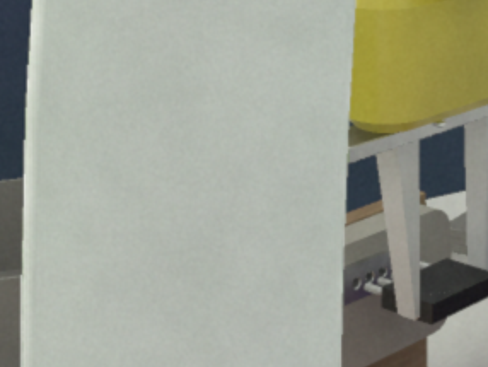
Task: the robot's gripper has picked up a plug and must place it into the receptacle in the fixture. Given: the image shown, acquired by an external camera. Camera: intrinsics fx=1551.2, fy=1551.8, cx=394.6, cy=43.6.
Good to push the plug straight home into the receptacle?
Yes. It's lined up and straight, so push it straight in.
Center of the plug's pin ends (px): [393, 275]
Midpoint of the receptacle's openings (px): [382, 271]
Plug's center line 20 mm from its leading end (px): [429, 287]
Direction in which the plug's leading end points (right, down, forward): [-0.75, -0.15, 0.65]
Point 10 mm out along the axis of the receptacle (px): [400, 277]
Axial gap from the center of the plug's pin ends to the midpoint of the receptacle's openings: 5.6 mm
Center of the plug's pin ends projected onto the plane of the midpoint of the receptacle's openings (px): [383, 272]
